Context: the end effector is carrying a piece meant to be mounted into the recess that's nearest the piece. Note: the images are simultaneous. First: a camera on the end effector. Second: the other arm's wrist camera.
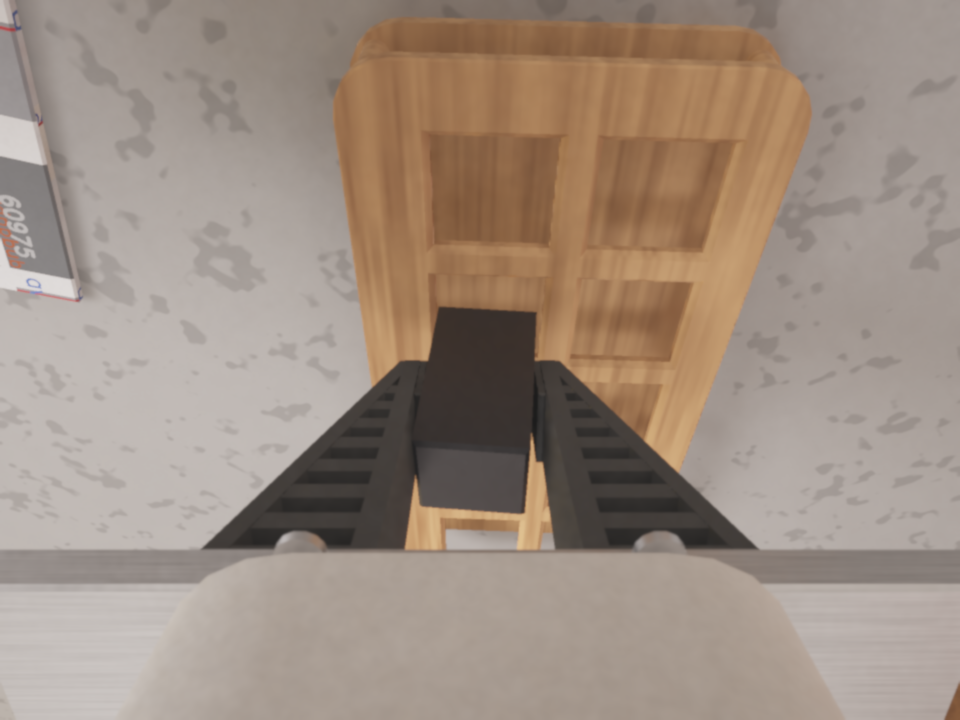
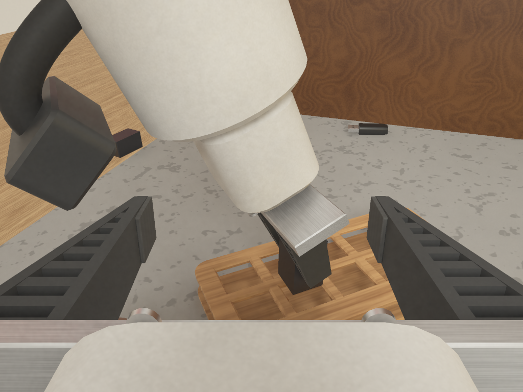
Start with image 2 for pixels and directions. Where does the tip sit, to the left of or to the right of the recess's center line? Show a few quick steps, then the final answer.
Tip at [299, 280], recess at [305, 291]
Gap along the axis ≈ 10.8 mm
Pushed straight in, it lands at [299, 293]
Its miss has a component of 6.2 px to the left
Scale that way ≈ 1.72 px/mm
Offset = 6.2 / 1.72 = 3.6 mm
Final answer: Left

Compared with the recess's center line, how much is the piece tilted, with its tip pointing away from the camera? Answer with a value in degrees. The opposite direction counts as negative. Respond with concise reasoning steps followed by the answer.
Tip at [299, 280]
10 mm back along its center line: [300, 267]
If it were straight, that would be at [300, 266]
The difference has a component of 0.5 px nearer to the camera
At about 1.18 px/mm, that's 0.5 / 1.18 = 0.4 mm
Its back end leans asin(0.4 / 10) = 2° that way, so its tip points further from the camera
Final answer: 2

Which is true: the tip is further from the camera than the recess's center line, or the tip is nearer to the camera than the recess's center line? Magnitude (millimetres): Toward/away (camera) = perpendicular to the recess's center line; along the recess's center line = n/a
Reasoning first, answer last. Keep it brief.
Image 2: tip at [299, 280], recess at [305, 291]
Image 1: tip at [487, 341], recess at [489, 322]
Let g be the gap along the axis, d the offset away from image 2's camera, and s the offset to the right in image 2
s ≈ -3.6 mm
In image 2 it looks 6.3 mm out along the axis: 0.72 g + 0.69 d + 0.01 s = 6.3
In image 1 it looks -0.2 mm across the axis (right is positive): 0.87 d - 0.48 s = -0.2
Solving: g = 10.9 mm, d = -2.2 mm
Final answer: Nearer, 2.2 mm

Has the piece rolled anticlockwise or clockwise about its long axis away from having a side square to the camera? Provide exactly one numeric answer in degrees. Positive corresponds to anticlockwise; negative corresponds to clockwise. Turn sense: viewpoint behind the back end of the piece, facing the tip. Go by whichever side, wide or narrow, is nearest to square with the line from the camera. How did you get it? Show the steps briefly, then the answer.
Across its tip, its midline runs from [286, 284] to [312, 275]
Square to the camera, that would run from [284, 278] to [314, 281]
So it's rolled about 32° anticlockwise
Final answer: 32
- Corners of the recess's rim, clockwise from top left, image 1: [434, 278], [546, 281], [537, 361], [437, 358]
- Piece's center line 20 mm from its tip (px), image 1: [478, 418]
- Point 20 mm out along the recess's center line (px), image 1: [486, 389]
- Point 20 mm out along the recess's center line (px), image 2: [306, 265]
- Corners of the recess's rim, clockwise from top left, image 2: [279, 285], [313, 274], [333, 298], [297, 310]
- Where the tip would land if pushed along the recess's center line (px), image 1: [488, 307]
